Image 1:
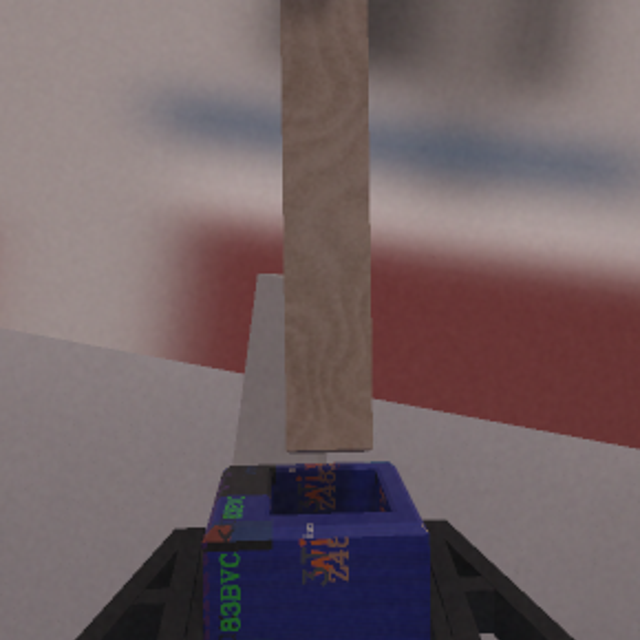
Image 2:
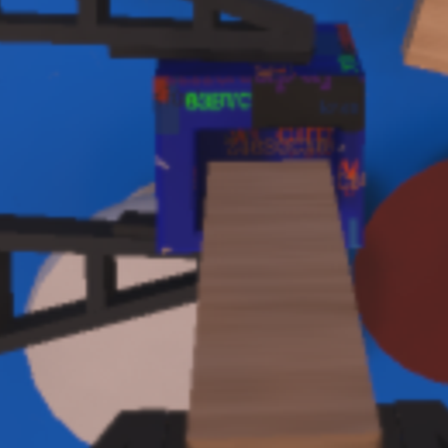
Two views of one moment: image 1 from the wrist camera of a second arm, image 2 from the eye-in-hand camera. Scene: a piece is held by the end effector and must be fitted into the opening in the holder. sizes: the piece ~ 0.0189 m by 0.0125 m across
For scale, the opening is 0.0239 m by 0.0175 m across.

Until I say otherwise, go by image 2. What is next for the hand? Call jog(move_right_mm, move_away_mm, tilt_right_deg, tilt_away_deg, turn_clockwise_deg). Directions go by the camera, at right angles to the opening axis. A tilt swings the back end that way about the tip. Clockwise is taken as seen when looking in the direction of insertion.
jog(0.0, 0.0, 0, 0, 0)
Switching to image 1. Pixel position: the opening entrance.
[327, 487]
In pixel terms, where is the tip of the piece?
[326, 438]
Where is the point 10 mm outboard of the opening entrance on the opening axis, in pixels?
[326, 423]
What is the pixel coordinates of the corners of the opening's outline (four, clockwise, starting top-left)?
[272, 468], [374, 465], [392, 510], [269, 514]
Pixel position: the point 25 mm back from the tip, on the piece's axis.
[324, 278]
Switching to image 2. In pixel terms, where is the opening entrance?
[268, 180]
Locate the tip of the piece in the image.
[268, 197]
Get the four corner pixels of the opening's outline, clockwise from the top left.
[194, 131], [340, 128], [339, 228], [195, 232]
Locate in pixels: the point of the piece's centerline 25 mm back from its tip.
[272, 261]
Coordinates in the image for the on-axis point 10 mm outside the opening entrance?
[269, 202]
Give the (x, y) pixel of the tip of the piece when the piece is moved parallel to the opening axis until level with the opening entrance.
[268, 180]
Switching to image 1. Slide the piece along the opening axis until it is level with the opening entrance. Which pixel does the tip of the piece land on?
[327, 487]
